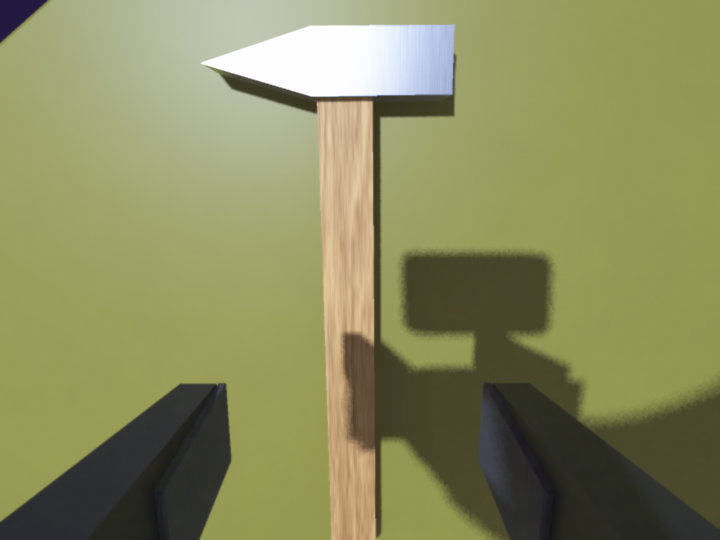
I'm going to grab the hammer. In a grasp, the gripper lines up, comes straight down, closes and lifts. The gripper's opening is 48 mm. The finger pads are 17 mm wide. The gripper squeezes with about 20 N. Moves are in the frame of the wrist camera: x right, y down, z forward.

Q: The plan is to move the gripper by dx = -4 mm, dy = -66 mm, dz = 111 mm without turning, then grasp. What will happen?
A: It's held firmly, and lifts cleanly.
